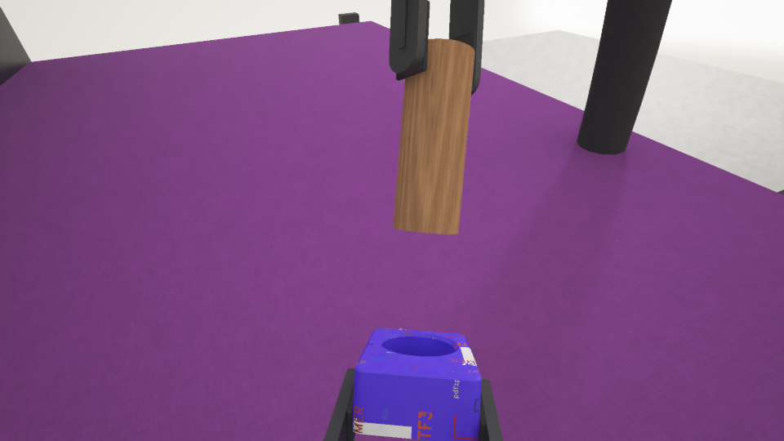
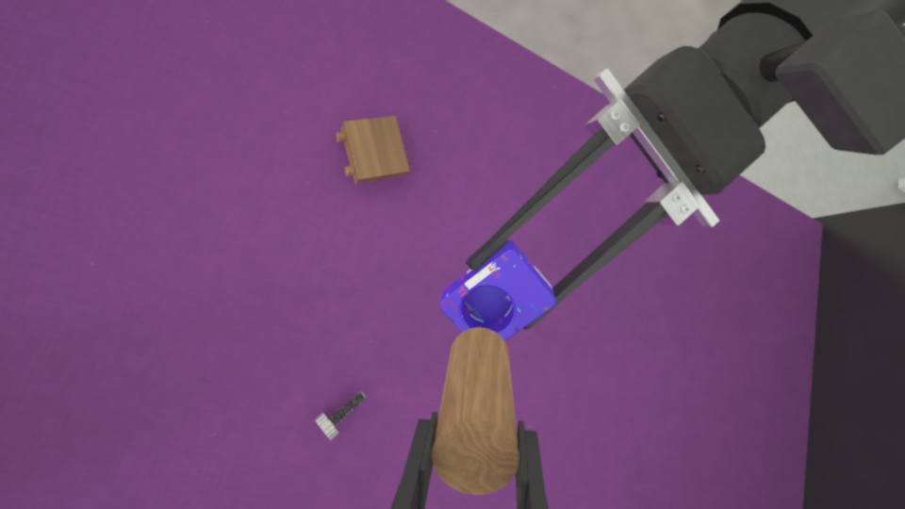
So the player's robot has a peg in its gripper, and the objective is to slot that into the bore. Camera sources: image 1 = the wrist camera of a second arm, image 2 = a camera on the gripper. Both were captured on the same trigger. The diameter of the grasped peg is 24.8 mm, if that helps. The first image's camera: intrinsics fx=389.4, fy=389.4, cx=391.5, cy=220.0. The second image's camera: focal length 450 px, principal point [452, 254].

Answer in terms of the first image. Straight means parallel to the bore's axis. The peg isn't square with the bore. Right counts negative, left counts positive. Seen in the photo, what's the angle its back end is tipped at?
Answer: -2°

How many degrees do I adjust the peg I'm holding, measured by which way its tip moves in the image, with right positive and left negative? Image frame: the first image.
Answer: 2°

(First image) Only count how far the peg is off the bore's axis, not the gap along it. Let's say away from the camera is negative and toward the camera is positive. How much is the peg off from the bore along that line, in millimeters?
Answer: -2 mm

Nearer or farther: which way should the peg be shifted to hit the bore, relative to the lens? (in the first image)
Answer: Nearer

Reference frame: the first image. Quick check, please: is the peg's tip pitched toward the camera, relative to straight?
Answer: No
